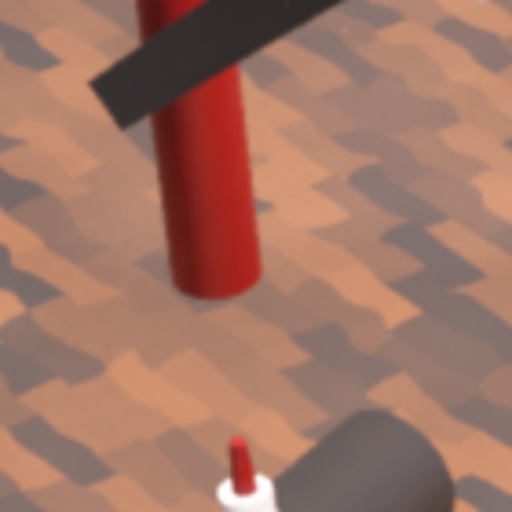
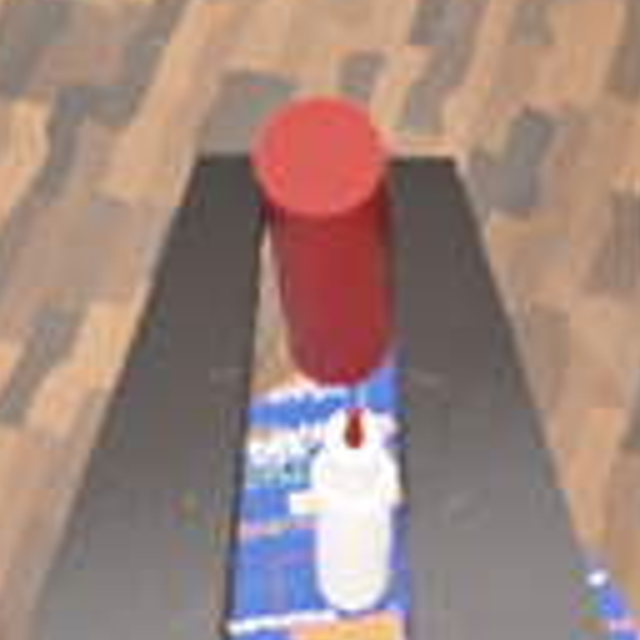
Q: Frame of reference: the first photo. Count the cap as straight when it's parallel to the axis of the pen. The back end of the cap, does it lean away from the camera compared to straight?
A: No
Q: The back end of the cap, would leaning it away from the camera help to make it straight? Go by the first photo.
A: Yes
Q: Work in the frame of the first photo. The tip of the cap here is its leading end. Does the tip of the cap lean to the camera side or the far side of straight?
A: It leans to the far side, by 4°.
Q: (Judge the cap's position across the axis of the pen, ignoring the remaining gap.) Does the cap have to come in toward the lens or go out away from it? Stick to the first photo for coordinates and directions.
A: out
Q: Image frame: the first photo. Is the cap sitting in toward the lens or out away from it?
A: in
